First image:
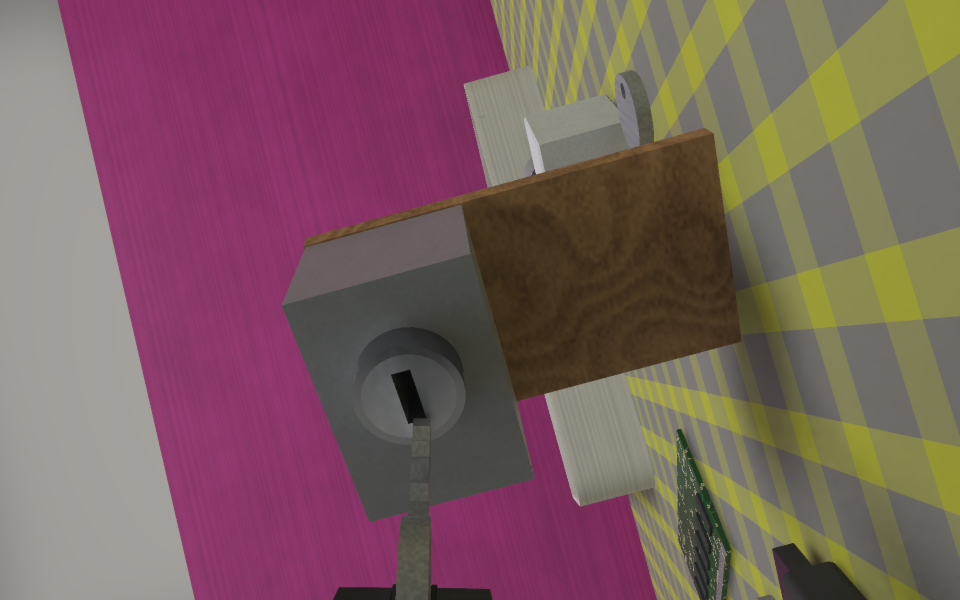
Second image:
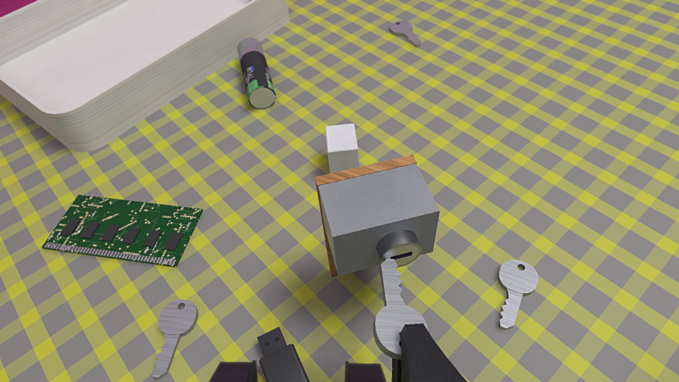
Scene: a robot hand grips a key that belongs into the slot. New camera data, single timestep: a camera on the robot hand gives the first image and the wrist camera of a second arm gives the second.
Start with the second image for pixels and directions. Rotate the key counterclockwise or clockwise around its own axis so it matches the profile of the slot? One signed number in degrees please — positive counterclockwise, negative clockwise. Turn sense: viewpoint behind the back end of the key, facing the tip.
15.5
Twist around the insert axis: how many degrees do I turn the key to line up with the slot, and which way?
15.5°, counterclockwise
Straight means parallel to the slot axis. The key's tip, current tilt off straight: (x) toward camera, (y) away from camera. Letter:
y
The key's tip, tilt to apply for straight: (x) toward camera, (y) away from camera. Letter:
x
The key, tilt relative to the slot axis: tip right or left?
right
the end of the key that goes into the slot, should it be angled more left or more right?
left
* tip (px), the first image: x=422, y=424
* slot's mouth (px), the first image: x=409, y=397
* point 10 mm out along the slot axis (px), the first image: x=408, y=432
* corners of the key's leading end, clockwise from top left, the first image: x=413, y=418, x=430, y=418, x=430, y=430, x=414, y=430
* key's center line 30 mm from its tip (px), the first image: x=415, y=594
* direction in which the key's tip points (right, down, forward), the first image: [-0.03, -0.57, 0.82]
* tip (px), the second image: x=389, y=260
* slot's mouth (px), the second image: x=401, y=255
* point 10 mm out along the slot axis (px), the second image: x=409, y=276
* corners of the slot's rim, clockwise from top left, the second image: x=390, y=256, x=412, y=251, x=411, y=255, x=390, y=260
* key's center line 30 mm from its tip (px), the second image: x=400, y=328
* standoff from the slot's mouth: 0.5 mm
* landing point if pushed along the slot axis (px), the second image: x=389, y=259
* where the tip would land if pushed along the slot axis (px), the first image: x=422, y=423
